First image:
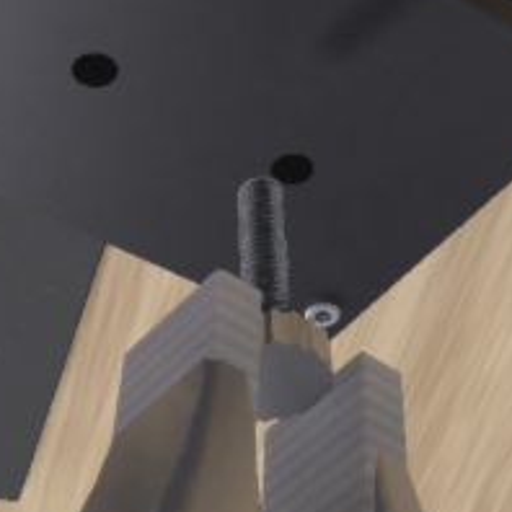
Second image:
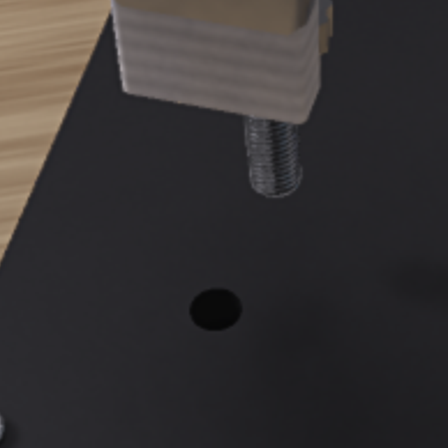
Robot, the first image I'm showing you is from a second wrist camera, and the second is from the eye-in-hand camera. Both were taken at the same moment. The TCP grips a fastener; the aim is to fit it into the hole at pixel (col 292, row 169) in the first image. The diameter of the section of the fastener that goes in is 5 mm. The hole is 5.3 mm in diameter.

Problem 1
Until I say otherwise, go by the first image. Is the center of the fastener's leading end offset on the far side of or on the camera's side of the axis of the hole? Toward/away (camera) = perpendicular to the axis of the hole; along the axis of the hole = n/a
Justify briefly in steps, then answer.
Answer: The first image: leading end at [260, 190], hole at [292, 169]
The second image: leading end at [275, 179], hole at [216, 309]
Let g be the gap along the axis, d the offset away from the first image's camera, and s the offset to the right in the first image
s ≈ -3.8 mm
In the first image it looks 1.9 mm out along the axis: 0.73 g + 0.68 d + 0.01 s = 1.9
In the second image it looks 7.6 mm across the axis (right is positive): -0.96 d + 0.3 s = 7.6
Solving: g = 11.1 mm, d = -9.1 mm
Final answer: camera's side
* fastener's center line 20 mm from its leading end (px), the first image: [268, 353]
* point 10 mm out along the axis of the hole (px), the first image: [297, 237]
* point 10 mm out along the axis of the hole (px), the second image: [206, 249]
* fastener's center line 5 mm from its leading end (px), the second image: [272, 145]
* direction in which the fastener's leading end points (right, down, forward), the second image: [-0.01, 0.55, 0.83]
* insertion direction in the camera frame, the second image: [-0.01, 0.55, 0.83]
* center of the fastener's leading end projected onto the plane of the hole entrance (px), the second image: [282, 248]
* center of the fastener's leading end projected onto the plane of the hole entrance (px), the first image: [256, 115]
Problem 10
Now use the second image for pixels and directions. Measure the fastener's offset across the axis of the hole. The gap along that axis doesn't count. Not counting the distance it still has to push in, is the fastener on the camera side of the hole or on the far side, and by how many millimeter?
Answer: On the far side, 6.6 mm.
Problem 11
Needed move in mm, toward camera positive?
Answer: 6.6 mm
